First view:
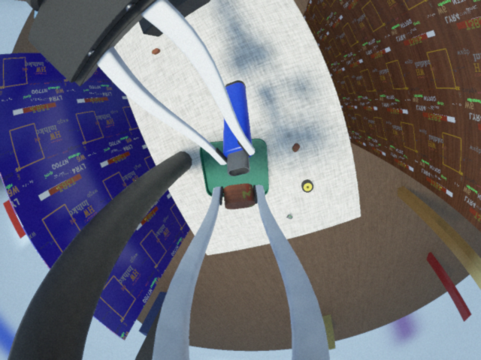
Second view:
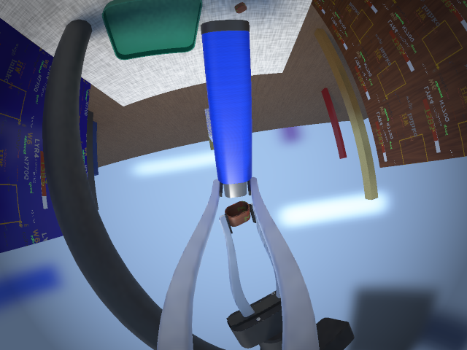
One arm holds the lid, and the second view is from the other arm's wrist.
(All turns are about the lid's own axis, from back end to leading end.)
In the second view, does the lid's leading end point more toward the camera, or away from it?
toward
